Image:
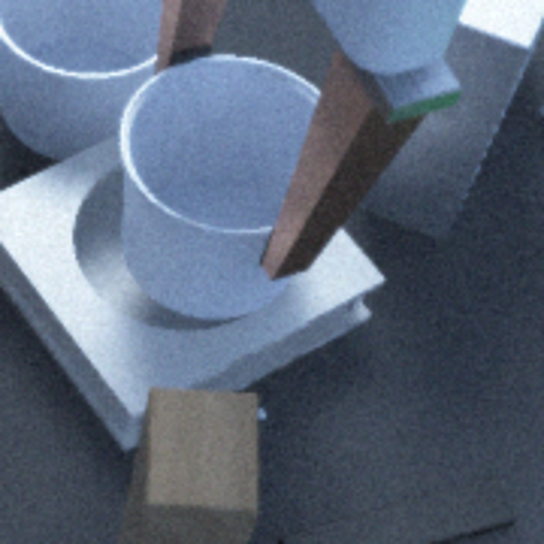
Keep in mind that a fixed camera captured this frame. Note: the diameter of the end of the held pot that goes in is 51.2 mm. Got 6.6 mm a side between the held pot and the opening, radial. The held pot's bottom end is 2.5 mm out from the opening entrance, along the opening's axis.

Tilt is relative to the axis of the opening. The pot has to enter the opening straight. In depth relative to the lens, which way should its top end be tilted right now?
Toward the lens
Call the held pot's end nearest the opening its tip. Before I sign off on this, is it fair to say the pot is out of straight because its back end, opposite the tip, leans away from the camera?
Yes
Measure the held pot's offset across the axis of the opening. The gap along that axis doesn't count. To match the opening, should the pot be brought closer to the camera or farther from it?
Farther
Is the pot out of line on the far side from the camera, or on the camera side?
On the camera side, 3.0 mm.
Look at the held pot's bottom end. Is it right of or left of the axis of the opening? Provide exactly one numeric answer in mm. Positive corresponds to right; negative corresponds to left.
8.6
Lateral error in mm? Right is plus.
8.6 mm
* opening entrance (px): [180, 239]
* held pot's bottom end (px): [208, 247]
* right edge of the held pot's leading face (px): [294, 264]
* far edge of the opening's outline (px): [200, 154]
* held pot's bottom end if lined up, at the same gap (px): [182, 233]
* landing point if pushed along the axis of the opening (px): [207, 252]
